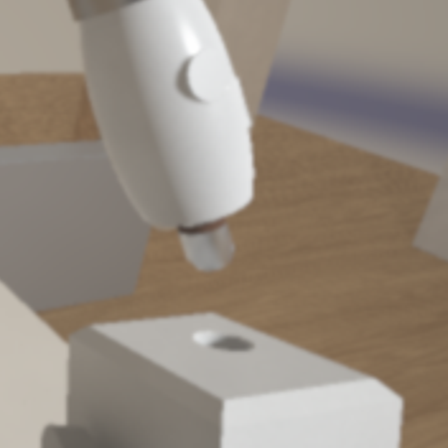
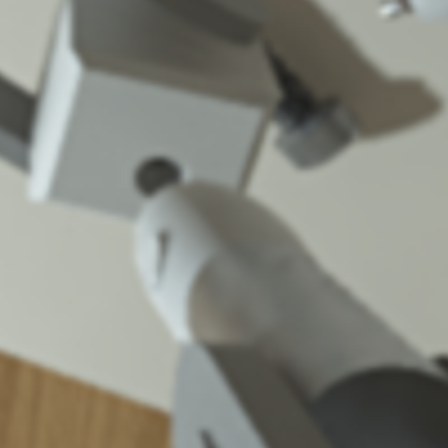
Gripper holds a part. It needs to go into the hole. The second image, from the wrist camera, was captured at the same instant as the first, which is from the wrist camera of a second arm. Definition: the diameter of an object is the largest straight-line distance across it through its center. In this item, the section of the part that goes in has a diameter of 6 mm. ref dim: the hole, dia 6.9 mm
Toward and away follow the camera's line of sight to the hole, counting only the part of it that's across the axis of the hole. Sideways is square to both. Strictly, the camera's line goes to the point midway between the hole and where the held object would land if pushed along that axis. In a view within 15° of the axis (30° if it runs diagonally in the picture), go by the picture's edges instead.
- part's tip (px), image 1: [213, 263]
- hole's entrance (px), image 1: [223, 341]
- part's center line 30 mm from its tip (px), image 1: [148, 54]
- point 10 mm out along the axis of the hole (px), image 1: [227, 269]
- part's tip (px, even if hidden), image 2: [177, 216]
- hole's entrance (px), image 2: [160, 178]
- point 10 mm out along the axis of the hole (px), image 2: [166, 220]
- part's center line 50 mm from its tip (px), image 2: [304, 362]
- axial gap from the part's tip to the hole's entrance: 10.6 mm
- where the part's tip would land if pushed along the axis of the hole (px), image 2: [170, 172]
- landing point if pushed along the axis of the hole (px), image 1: [209, 339]

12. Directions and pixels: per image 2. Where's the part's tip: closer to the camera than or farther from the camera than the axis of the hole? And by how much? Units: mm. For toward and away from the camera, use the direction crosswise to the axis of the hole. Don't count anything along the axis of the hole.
closer, 0.9 mm

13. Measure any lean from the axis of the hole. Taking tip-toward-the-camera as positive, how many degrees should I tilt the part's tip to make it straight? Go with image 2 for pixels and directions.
19 degrees

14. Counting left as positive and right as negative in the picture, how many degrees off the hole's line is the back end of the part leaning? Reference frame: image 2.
-10°

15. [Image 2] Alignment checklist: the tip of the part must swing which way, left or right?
right
